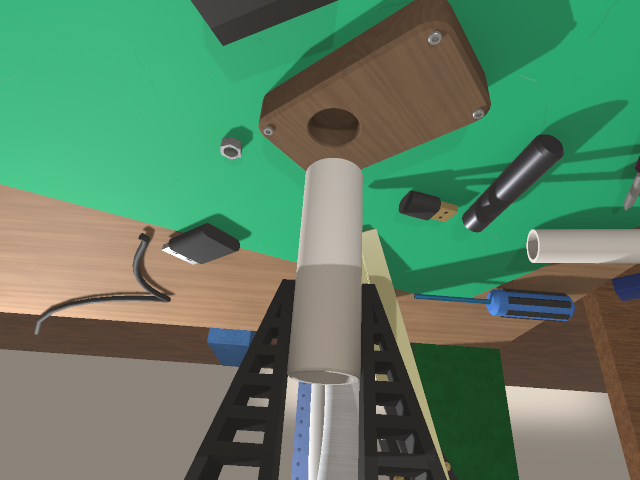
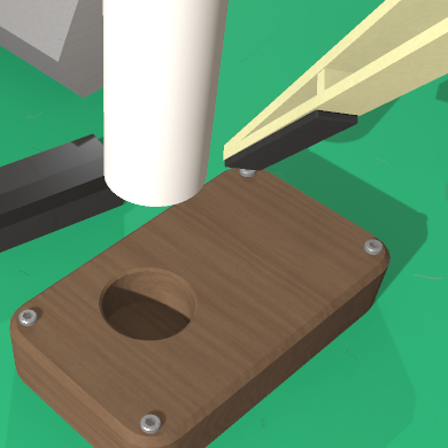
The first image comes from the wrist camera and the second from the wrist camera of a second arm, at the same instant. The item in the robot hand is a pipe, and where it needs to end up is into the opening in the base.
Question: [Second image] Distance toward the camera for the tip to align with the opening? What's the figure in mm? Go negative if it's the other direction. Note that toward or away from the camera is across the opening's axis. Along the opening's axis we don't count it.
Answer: 7.3

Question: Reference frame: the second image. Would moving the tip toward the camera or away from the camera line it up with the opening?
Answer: Toward

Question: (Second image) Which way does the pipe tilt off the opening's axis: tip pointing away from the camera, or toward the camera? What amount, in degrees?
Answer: 0°
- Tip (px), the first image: (334,176)
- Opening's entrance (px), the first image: (334,128)
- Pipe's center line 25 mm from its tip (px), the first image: (330,237)
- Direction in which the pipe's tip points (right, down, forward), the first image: [0.06, -0.87, 0.49]
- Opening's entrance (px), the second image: (148,302)
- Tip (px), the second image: (155,172)
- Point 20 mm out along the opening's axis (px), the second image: (152,235)
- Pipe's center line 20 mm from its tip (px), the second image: (160,80)
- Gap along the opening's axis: 30.0 mm
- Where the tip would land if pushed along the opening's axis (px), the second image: (148,279)
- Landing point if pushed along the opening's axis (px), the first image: (337,115)

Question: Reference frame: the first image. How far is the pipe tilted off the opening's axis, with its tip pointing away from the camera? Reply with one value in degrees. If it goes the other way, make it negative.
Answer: 0
